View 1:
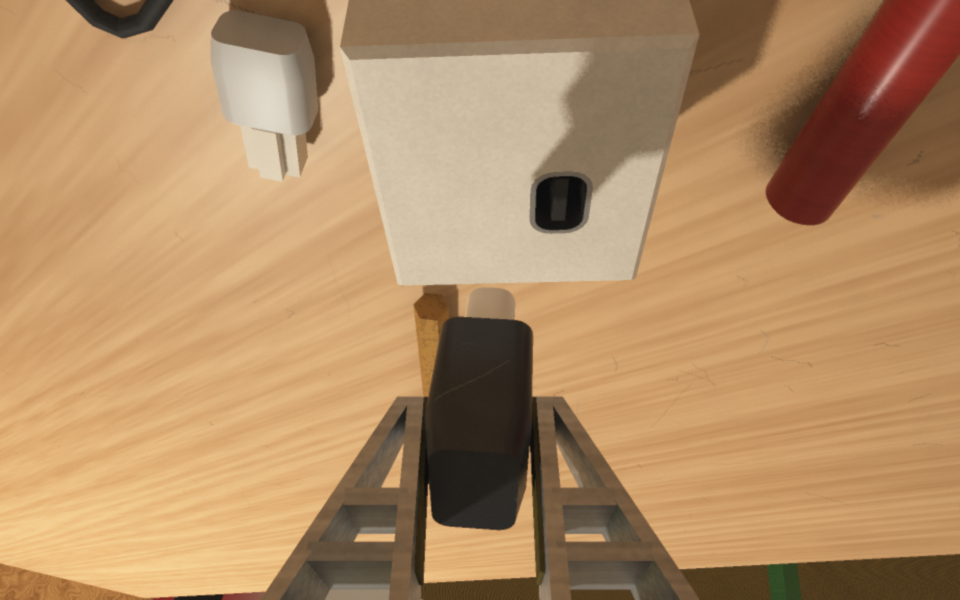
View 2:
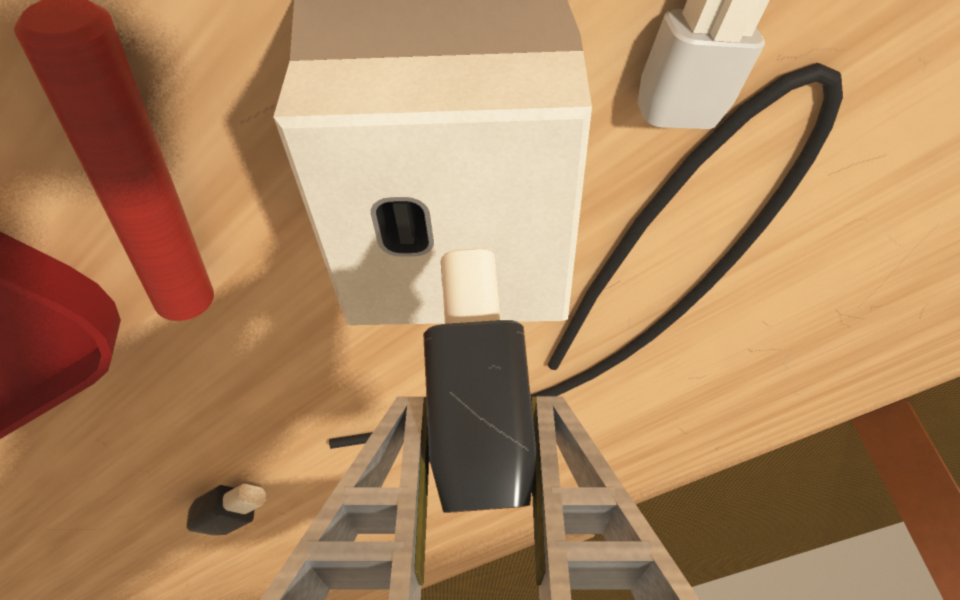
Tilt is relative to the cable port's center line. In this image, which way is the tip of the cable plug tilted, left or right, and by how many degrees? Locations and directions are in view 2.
Left, 6.1 degrees

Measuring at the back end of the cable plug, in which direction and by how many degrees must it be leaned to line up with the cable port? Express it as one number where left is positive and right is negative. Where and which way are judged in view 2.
+6.1°

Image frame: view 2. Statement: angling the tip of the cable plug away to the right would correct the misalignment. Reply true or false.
true

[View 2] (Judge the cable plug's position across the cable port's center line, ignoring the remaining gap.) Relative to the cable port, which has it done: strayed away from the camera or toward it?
toward

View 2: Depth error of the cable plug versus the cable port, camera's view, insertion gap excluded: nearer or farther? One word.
nearer

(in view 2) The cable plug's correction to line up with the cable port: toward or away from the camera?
Away

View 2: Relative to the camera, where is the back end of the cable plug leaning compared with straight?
Away from the camera

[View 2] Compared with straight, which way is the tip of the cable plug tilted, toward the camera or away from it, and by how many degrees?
Toward the camera, 18.3°

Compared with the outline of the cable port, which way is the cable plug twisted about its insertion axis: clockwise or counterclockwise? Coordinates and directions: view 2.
It's twisted clockwise.

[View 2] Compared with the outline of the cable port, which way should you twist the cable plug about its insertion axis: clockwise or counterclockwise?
Twist it counterclockwise.

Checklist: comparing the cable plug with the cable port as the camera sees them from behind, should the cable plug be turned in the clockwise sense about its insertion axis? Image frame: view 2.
No

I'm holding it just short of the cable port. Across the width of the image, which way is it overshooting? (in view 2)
To the right.
